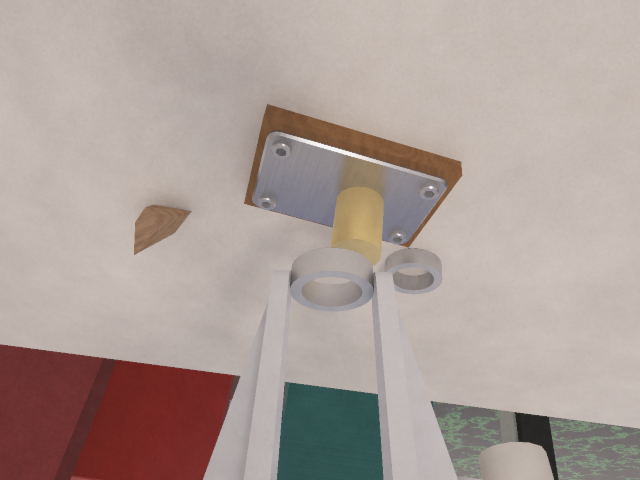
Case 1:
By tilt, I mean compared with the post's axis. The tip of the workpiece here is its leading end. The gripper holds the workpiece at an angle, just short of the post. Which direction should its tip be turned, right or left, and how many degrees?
Right, 5 degrees
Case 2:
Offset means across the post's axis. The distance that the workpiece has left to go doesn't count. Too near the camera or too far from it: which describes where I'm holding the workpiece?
Too near the camera.
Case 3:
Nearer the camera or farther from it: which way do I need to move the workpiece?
Farther from it.
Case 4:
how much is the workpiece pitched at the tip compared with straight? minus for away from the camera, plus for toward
+2°
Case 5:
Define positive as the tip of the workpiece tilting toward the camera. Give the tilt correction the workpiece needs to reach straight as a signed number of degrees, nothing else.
-2
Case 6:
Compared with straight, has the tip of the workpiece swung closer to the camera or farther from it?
closer
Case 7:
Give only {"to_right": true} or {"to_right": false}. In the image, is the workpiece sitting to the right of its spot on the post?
{"to_right": false}
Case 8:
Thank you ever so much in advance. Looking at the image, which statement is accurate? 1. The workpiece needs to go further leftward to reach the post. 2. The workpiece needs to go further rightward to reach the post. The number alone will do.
2
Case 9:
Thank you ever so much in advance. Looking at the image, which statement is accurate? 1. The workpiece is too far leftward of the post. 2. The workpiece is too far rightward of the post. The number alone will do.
1
